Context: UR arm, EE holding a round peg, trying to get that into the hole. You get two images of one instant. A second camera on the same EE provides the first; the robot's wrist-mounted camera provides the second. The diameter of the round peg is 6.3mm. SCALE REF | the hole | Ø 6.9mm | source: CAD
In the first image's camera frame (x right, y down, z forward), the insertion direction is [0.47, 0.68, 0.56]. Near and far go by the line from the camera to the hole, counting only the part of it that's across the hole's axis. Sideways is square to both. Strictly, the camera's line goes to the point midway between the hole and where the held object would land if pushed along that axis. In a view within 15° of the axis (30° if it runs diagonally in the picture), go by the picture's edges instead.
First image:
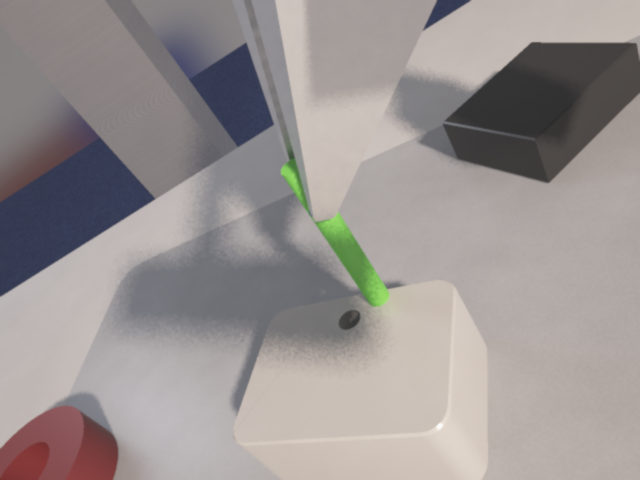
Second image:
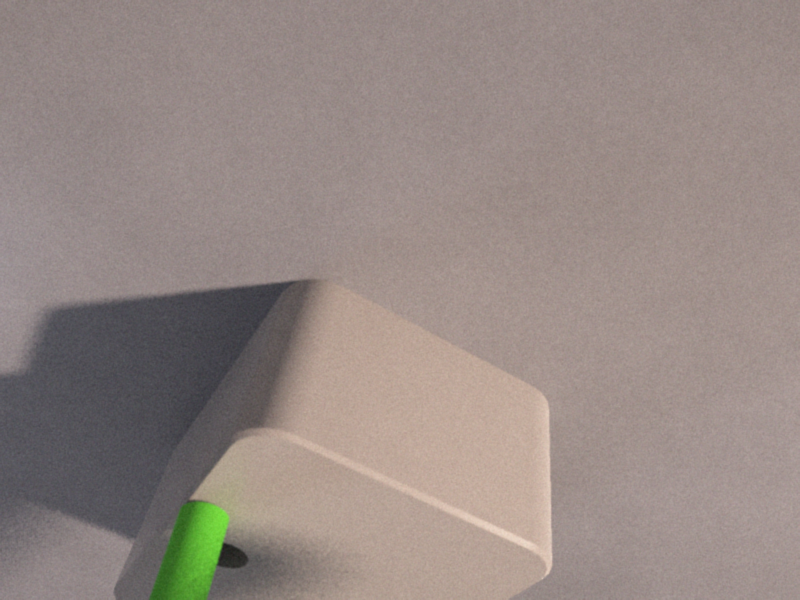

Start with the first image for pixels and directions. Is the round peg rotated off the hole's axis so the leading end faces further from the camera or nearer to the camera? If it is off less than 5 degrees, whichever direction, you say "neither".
neither
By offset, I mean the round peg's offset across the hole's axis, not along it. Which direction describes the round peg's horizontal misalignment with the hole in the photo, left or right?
Right
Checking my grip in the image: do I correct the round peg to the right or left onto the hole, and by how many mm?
Left, 10 mm
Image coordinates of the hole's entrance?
[349, 319]
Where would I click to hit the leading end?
[378, 297]
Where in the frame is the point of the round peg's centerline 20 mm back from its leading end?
[348, 250]
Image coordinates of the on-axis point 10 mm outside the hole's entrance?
[332, 297]
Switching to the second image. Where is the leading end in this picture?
[204, 515]
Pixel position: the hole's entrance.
[223, 555]
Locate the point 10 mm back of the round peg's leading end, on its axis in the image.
[181, 590]
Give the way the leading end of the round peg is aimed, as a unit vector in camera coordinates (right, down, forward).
[0.08, -0.66, 0.75]
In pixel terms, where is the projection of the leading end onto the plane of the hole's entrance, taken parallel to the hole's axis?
[205, 513]
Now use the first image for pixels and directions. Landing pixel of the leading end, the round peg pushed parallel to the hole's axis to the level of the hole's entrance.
[379, 298]
